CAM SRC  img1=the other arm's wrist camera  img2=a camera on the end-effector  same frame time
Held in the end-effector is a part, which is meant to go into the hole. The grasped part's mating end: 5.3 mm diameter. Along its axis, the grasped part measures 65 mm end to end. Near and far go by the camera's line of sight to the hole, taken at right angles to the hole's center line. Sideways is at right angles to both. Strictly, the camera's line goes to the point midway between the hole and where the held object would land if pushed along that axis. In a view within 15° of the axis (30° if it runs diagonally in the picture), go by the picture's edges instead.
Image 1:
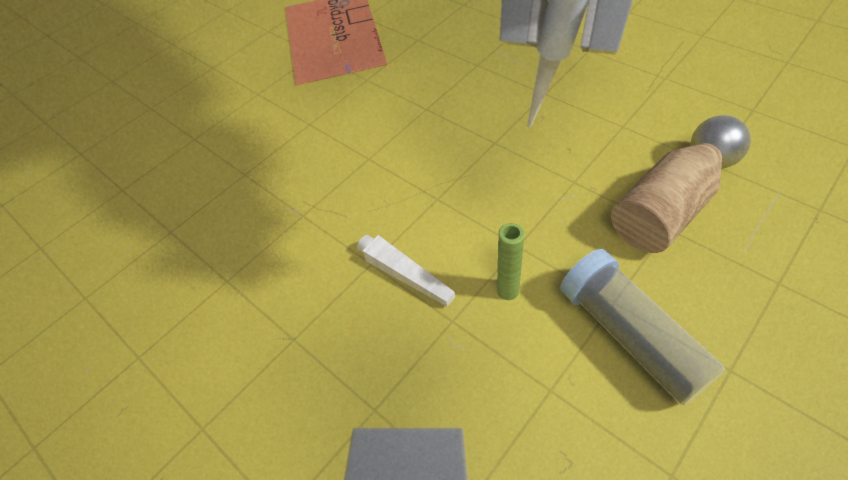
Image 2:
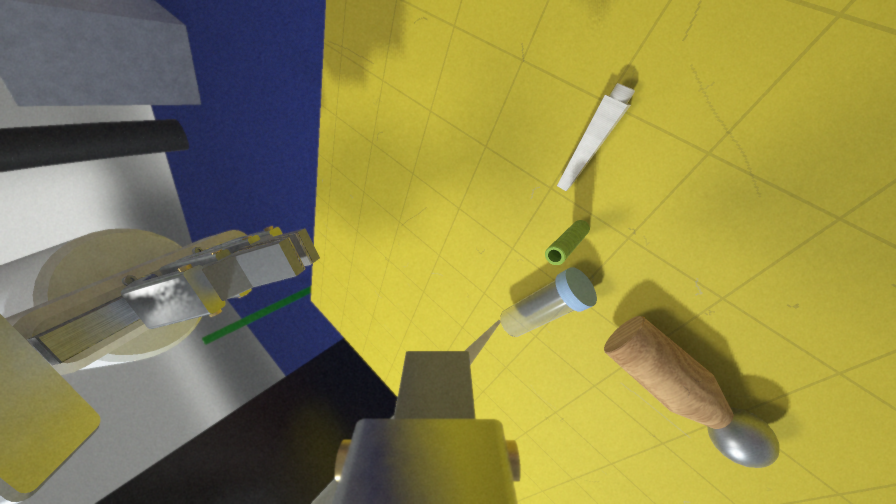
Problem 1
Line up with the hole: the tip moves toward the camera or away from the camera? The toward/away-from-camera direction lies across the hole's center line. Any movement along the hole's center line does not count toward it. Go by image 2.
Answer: toward
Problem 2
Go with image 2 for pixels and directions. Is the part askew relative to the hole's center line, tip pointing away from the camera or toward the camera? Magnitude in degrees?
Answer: toward, 10°
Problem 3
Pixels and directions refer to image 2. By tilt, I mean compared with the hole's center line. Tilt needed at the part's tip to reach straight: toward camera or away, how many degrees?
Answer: Away, 10°
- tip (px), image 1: (529, 125)
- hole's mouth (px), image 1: (511, 232)
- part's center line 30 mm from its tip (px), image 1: (558, 32)
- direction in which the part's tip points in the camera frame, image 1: [-0.04, 0.49, 0.87]
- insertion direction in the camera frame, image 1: [0.10, 0.58, 0.81]
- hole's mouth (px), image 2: (554, 256)
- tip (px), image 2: (499, 321)
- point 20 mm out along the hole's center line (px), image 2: (536, 275)
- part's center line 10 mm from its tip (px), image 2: (481, 341)
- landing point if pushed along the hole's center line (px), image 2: (553, 262)
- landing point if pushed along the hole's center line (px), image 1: (520, 234)
